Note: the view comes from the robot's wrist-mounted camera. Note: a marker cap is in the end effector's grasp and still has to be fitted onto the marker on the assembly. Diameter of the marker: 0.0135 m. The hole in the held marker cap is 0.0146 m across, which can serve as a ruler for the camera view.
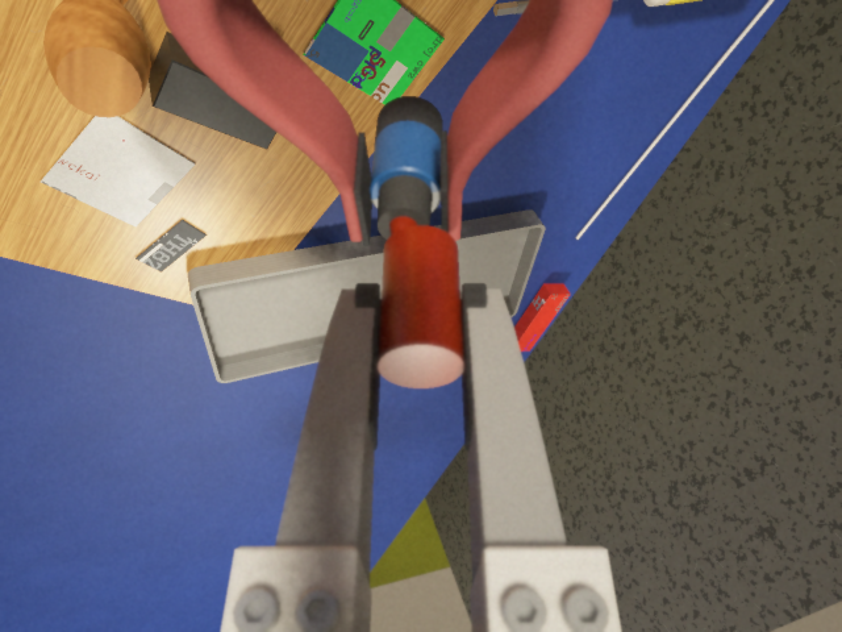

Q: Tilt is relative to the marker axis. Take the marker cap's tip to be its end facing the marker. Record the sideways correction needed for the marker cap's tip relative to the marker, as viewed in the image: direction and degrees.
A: Right, 2°

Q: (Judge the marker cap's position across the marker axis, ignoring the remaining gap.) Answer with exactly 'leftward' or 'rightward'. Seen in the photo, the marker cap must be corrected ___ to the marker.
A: leftward

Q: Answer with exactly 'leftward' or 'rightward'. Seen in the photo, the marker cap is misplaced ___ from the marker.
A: rightward

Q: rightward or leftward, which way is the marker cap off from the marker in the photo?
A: rightward
